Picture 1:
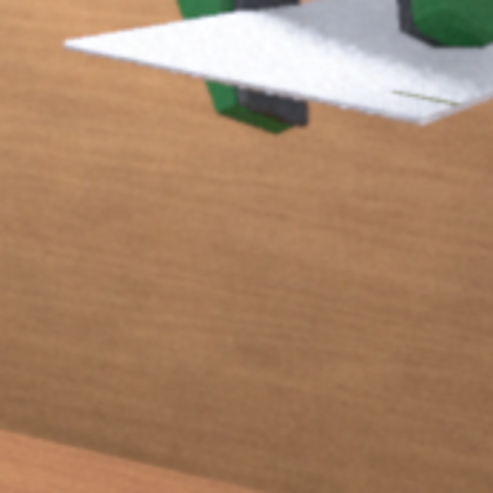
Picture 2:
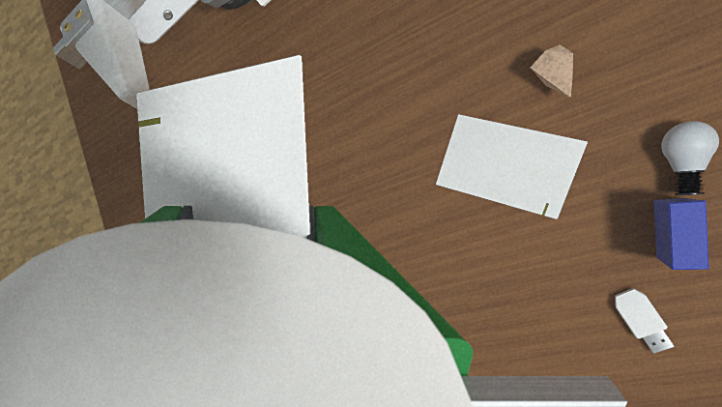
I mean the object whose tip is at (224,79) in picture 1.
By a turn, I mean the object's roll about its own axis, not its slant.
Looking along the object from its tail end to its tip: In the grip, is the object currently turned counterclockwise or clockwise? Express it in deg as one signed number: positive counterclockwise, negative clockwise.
30
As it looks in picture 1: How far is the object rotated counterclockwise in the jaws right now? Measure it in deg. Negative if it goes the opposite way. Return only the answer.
-30
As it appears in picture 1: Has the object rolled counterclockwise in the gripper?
no
